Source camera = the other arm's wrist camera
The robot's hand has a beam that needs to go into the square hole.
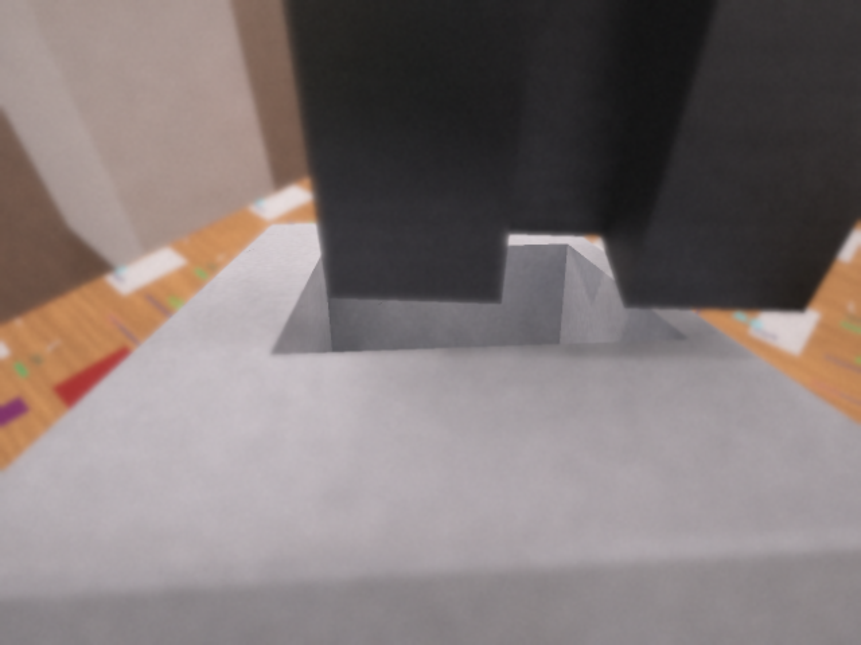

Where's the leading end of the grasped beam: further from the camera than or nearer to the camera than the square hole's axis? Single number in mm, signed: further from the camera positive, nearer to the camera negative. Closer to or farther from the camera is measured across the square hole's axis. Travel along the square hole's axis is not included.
-4.4
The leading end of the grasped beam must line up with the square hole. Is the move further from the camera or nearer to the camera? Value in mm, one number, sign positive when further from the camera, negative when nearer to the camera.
4.4
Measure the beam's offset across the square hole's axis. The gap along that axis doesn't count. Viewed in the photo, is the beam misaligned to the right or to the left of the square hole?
Right
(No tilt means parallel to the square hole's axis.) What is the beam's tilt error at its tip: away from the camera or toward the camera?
The tip is off by 19.0° away from the camera.
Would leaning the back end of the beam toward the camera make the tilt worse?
Yes
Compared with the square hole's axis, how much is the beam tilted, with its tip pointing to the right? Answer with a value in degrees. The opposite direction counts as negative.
-3.1
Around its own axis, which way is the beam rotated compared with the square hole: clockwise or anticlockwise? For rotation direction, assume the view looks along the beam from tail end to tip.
clockwise
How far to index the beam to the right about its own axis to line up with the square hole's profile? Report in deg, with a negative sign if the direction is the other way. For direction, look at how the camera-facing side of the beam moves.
6.5
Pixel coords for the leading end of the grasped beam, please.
[538, 194]
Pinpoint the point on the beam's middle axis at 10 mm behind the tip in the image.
[557, 68]
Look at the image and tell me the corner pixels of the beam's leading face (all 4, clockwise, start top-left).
[383, 123], [669, 129], [804, 313], [328, 297]
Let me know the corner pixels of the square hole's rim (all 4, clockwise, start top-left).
[323, 250], [567, 243], [690, 339], [269, 355]
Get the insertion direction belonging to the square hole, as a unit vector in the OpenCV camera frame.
[0.01, 0.93, 0.37]
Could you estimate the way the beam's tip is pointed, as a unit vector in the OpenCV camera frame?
[0.00, 0.76, 0.65]
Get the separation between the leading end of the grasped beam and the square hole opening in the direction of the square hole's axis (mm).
9.5
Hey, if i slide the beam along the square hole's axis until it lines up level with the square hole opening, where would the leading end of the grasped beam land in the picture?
[532, 300]
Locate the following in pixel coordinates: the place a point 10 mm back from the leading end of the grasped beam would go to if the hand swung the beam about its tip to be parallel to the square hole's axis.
[546, 63]
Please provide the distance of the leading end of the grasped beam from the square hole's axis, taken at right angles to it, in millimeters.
8.2
